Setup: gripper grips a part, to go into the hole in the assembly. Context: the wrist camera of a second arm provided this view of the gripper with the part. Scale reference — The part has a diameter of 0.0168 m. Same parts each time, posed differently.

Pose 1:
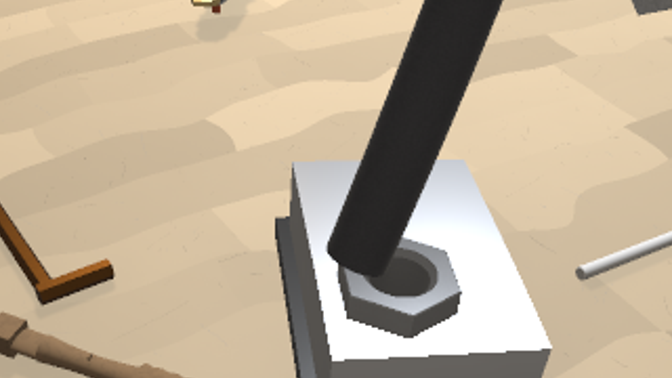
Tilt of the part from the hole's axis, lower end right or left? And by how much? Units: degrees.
15° left
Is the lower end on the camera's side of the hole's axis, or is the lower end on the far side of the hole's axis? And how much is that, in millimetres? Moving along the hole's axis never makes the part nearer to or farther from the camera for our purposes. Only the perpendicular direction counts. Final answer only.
11.4 mm to the camera's side
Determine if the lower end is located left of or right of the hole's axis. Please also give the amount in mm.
11.9 mm left

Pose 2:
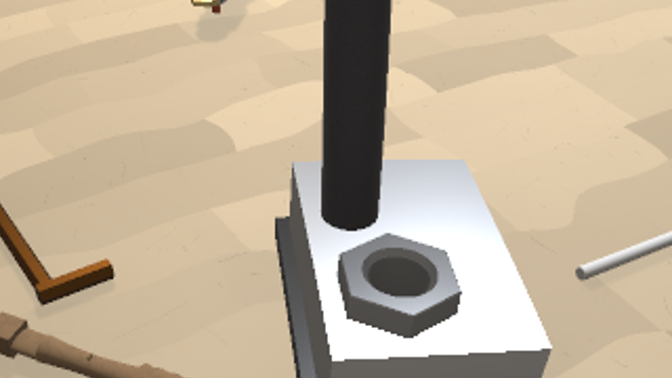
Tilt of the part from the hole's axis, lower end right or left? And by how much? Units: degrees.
2° right
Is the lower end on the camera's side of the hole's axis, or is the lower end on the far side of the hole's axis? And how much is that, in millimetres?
19.6 mm to the far side
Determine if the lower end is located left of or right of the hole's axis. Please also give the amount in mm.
16.3 mm left

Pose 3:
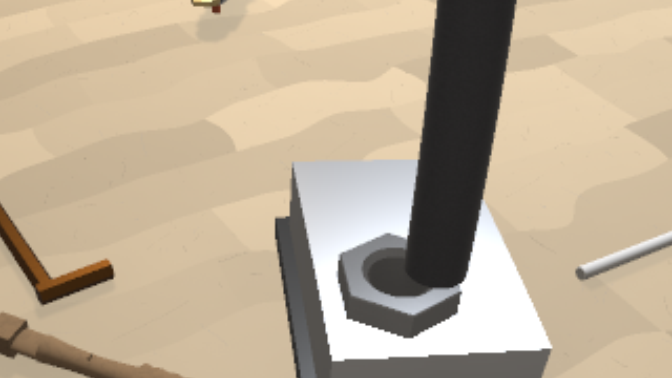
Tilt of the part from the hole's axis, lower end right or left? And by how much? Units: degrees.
1° right
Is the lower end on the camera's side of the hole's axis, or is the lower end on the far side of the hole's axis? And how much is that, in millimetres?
8.4 mm to the camera's side
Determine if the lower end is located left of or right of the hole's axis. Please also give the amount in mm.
9.2 mm right

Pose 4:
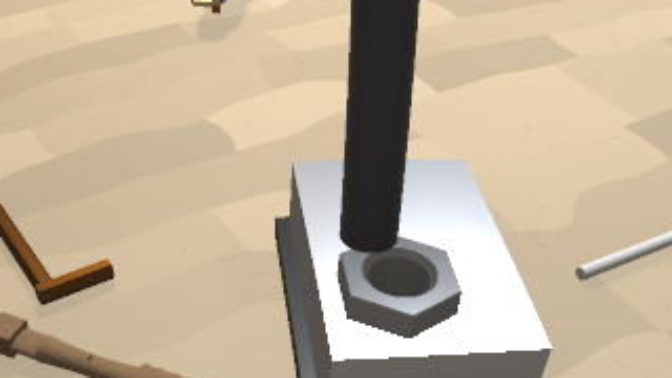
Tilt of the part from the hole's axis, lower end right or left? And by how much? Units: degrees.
2° right
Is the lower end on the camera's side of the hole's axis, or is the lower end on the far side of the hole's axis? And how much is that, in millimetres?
13.2 mm to the far side
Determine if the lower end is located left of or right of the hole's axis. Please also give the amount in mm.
10.2 mm left

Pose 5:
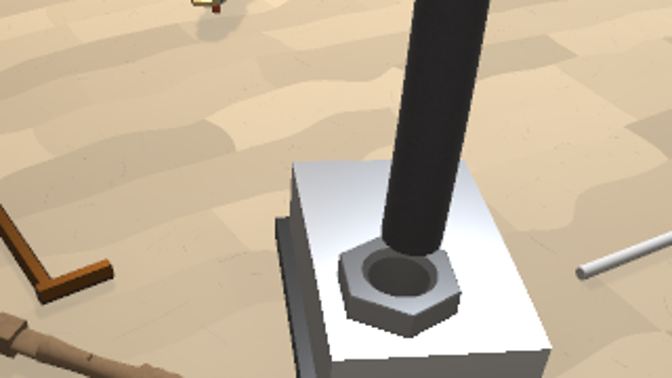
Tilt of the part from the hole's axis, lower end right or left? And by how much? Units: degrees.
1° left
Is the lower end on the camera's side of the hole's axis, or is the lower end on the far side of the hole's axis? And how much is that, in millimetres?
1.5 mm to the far side
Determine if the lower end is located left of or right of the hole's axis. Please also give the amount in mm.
1.5 mm right

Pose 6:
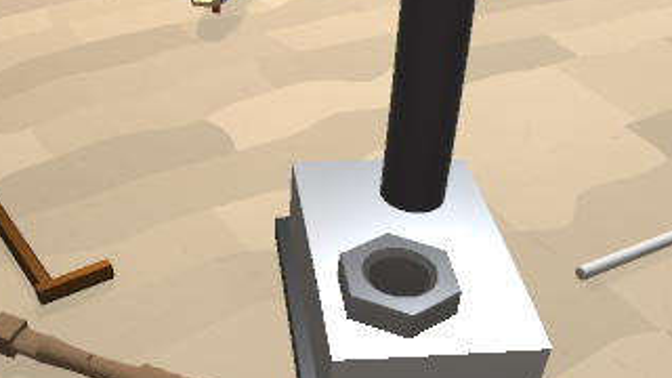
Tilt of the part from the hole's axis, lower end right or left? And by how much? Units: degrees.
0°
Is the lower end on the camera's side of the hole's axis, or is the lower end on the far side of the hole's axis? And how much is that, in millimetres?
0.0 mm
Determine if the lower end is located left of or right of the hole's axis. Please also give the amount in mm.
0.0 mm

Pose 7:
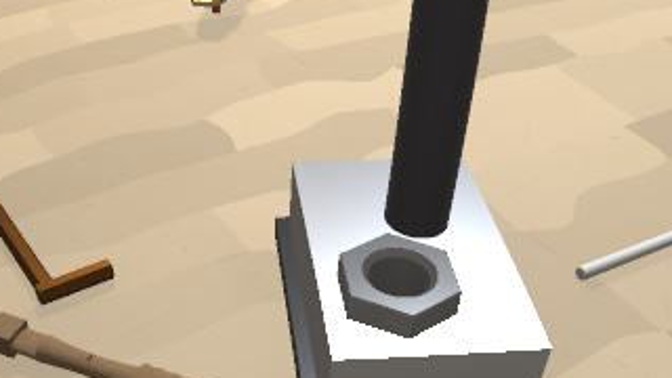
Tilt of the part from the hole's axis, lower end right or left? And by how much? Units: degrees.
1° left
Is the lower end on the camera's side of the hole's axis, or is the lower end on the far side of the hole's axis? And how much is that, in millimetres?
2.1 mm to the camera's side
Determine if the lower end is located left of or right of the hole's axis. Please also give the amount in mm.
1.9 mm right

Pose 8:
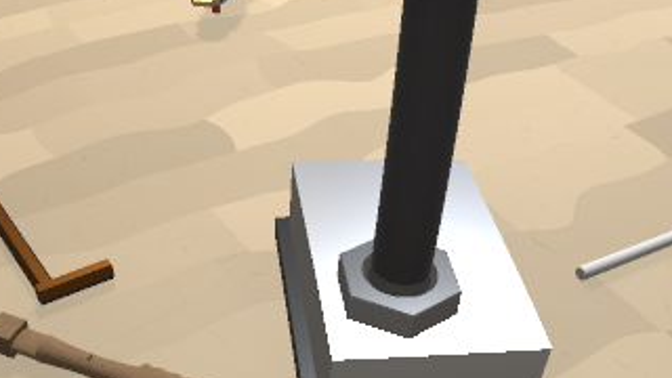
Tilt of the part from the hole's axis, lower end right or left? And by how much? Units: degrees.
0°
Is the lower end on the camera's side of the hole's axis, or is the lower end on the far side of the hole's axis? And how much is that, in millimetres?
0.0 mm
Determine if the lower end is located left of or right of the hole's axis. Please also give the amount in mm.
0.0 mm
